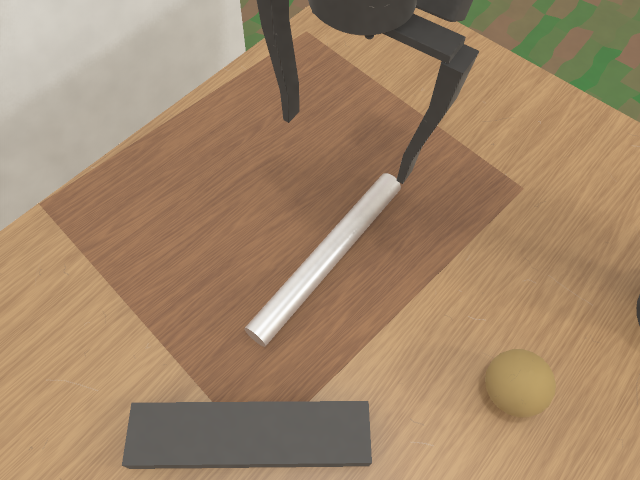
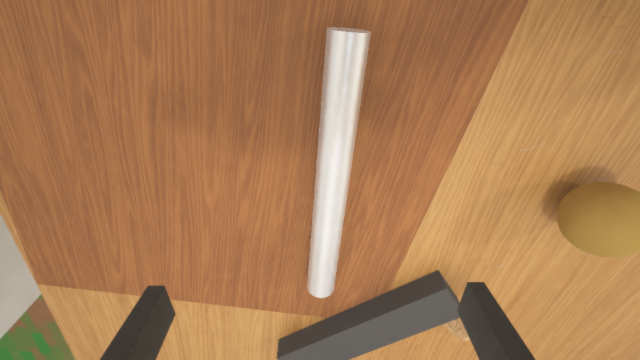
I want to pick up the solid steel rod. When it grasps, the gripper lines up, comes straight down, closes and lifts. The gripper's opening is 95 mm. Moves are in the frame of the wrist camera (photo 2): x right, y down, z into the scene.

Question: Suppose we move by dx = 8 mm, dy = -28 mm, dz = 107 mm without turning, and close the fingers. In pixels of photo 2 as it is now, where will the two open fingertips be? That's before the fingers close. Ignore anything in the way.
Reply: (260, 196) and (401, 195)

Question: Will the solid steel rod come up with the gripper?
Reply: No.

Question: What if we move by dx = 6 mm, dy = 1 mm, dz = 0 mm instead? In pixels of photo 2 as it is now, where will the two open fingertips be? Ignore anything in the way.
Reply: (187, 303) and (478, 300)

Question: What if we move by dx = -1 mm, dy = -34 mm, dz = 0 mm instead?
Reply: (165, 195) and (457, 193)

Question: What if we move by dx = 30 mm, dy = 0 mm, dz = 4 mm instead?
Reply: (263, 296) and (543, 292)

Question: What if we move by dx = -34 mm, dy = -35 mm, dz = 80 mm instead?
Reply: (178, 186) and (340, 185)

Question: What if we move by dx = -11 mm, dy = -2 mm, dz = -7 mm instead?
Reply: (123, 303) and (437, 299)
